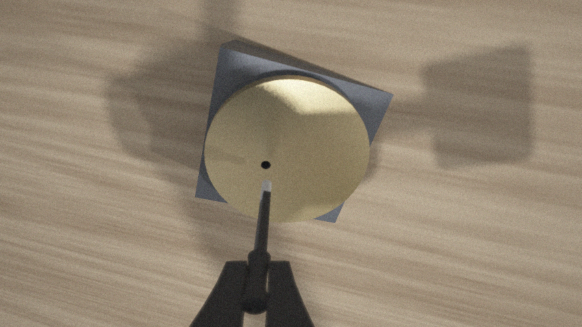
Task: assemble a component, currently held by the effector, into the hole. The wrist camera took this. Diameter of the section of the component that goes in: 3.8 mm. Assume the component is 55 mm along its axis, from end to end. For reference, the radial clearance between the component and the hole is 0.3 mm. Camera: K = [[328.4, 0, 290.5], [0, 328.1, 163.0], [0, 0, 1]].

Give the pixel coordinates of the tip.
(266, 183)

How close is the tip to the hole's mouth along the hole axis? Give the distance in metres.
0.011 m

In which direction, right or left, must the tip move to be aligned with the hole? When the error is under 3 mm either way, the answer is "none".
none

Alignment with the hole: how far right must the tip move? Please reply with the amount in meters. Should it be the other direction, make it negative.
-0.001

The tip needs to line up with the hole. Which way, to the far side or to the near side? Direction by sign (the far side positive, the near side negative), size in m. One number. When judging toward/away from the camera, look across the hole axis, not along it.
-0.002

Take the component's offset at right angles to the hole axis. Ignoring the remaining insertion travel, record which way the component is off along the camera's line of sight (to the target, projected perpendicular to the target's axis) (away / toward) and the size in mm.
Away, 2 mm

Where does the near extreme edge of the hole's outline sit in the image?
(265, 160)

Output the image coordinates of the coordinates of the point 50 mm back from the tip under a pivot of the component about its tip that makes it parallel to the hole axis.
(265, 288)

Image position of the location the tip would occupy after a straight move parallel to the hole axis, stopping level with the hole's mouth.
(266, 168)

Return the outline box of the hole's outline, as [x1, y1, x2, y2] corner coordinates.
[260, 160, 270, 169]

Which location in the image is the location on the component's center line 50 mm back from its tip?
(256, 289)

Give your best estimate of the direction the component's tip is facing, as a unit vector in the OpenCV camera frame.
[-0.01, -0.52, 0.85]

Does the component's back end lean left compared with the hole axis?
Yes

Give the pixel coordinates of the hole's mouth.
(265, 165)

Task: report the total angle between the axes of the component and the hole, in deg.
3°
